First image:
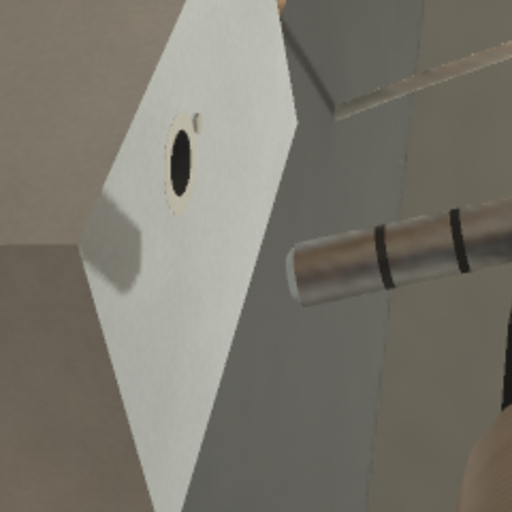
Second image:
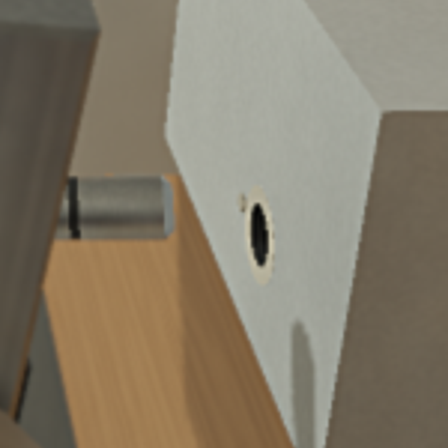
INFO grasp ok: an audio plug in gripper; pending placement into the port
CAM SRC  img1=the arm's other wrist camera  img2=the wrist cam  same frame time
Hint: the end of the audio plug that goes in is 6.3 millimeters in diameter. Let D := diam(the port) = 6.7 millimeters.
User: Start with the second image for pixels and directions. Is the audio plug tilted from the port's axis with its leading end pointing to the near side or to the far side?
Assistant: Near side
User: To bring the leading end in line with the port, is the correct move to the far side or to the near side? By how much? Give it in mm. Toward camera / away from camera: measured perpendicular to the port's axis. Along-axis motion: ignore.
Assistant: Far side, 10.9 mm
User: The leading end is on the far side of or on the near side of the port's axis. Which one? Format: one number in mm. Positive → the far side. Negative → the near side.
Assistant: -10.9
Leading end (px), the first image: (291, 277)
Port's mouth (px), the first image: (180, 163)
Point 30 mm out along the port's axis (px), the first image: (479, 160)
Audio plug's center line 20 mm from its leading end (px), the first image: (490, 234)
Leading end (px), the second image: (173, 207)
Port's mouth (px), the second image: (259, 235)
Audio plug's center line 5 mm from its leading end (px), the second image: (121, 207)
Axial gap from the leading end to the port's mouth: 11.5 mm
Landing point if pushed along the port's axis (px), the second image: (290, 206)
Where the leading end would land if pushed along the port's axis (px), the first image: (176, 278)
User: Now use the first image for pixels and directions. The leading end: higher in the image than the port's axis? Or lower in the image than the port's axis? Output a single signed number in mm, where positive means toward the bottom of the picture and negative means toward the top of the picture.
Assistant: 11.2
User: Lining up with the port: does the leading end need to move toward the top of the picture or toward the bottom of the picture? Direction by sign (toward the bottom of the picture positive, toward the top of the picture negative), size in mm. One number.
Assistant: -11.2
